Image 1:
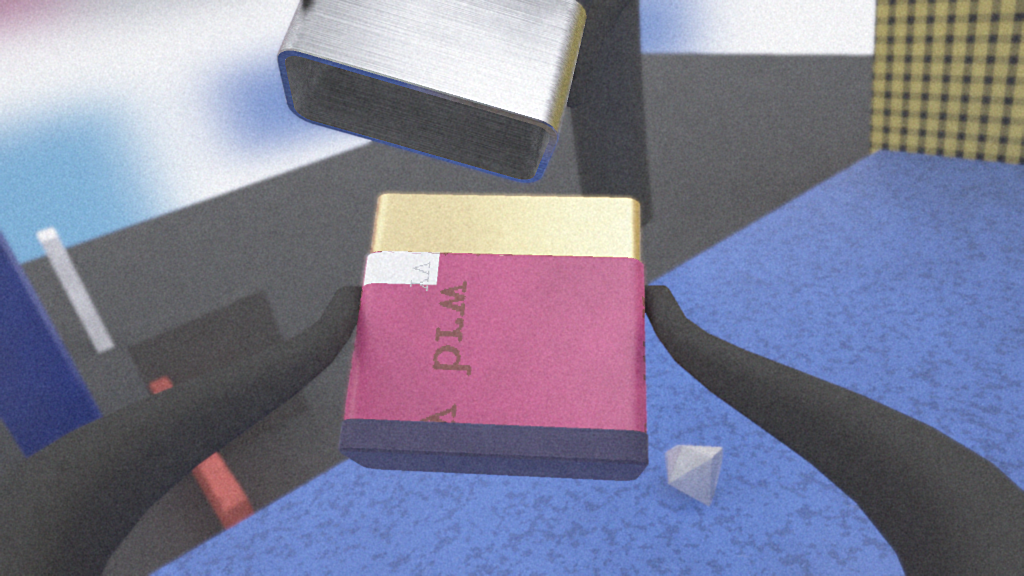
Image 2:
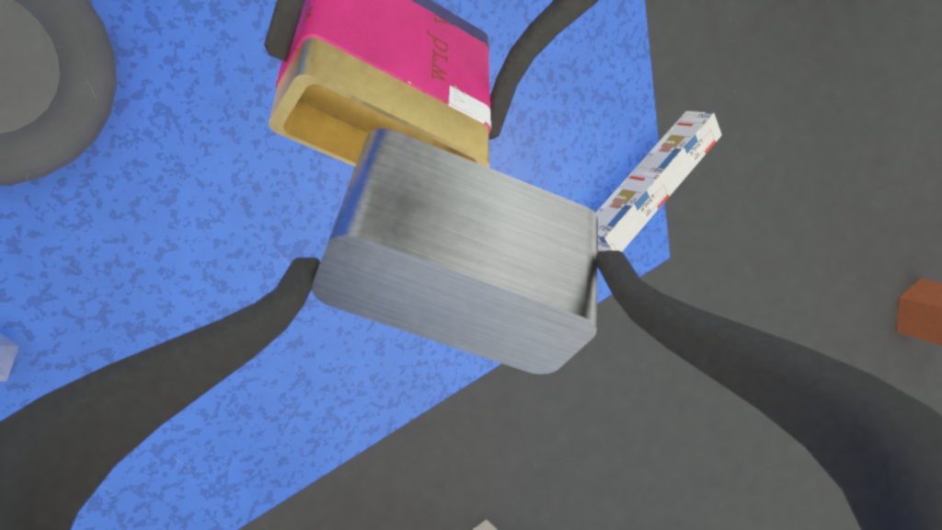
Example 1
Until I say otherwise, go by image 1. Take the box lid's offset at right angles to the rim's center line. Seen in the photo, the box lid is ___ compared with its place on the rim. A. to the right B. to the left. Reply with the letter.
B
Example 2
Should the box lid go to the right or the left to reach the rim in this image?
The right
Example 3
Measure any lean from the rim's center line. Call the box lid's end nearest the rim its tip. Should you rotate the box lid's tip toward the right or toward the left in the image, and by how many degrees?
Toward the right, 9.3°
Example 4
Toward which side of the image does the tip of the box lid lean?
Left
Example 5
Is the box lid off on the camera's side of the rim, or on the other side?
the camera's side
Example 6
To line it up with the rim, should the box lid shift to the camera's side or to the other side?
the other side
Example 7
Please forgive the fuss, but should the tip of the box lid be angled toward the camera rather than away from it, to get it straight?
Yes
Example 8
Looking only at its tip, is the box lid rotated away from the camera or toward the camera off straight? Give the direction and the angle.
Away from the camera, 1.7°
